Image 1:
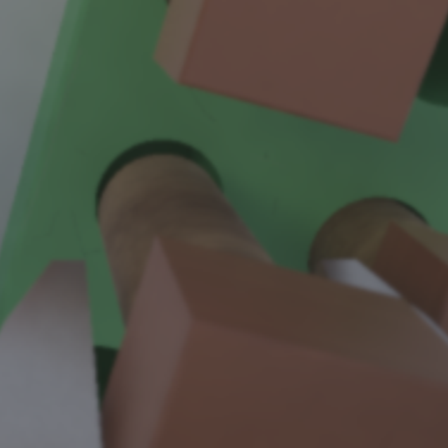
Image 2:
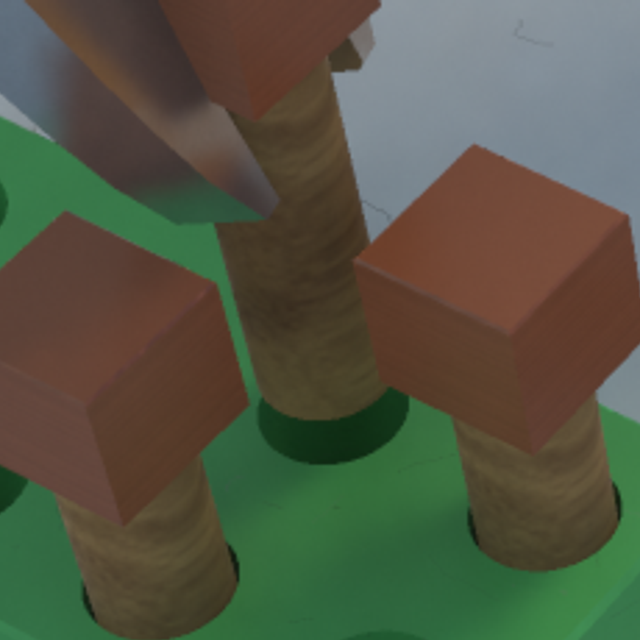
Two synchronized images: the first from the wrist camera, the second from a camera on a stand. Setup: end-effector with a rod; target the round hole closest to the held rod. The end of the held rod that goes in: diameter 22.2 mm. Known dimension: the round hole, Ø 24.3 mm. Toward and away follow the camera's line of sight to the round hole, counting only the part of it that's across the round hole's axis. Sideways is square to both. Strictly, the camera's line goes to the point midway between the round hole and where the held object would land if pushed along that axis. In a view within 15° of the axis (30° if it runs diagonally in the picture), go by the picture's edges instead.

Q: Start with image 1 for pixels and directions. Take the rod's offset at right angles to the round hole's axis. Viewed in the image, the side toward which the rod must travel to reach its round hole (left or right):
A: Right
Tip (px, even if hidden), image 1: (158, 212)
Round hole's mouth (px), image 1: (159, 203)
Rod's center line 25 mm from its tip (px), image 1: (178, 253)
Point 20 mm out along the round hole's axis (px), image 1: (173, 233)
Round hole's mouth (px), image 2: (333, 408)
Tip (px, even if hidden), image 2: (328, 377)
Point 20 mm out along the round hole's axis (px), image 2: (311, 322)
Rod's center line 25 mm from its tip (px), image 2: (301, 267)
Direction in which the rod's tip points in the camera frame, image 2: [-0.01, 0.61, 0.79]
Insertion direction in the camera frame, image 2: [-0.01, 0.61, 0.79]
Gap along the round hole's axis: 6.4 mm
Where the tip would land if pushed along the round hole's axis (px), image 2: (335, 404)
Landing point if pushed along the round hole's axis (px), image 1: (154, 203)
